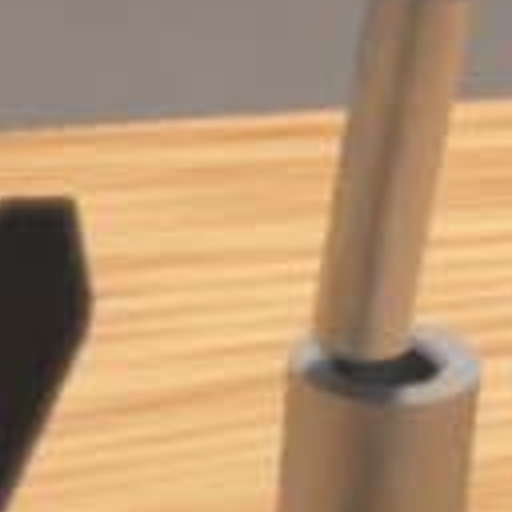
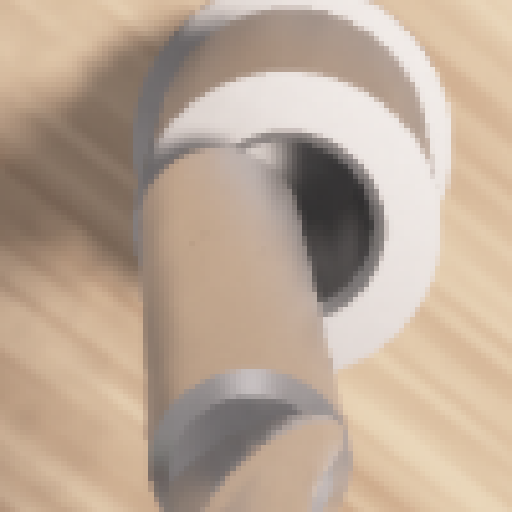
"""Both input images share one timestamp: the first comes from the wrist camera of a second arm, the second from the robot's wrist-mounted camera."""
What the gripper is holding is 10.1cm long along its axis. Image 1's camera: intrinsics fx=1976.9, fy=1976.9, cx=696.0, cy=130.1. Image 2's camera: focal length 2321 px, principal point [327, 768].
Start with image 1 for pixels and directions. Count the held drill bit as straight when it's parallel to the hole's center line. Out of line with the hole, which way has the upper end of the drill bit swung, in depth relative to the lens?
Away from the lens

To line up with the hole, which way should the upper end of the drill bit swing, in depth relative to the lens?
Toward the lens

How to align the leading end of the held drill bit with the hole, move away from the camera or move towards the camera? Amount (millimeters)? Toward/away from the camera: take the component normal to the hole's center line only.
Away, 4 mm

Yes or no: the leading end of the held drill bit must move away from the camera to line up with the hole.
Yes

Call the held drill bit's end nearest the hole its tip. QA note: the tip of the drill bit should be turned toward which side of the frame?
Right

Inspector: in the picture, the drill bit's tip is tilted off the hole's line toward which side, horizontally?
Left

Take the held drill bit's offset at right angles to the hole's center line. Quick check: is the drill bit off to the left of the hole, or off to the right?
It's off to the left.
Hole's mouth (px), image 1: [385, 359]
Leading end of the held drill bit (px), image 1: [357, 347]
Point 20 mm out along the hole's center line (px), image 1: [399, 204]
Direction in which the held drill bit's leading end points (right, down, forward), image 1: [-0.21, 0.94, 0.26]
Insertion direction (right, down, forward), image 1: [-0.13, 0.94, 0.32]
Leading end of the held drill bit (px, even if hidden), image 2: [218, 222]
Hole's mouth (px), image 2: [287, 229]
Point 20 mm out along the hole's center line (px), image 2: [283, 308]
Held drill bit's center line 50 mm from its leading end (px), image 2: [256, 507]
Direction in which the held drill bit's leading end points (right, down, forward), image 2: [-0.08, -0.51, 0.85]
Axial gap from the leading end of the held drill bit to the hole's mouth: 3 mm
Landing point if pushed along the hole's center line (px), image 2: [220, 211]
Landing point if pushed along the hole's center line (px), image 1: [355, 371]

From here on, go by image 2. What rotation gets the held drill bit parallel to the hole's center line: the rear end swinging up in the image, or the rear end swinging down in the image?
Up
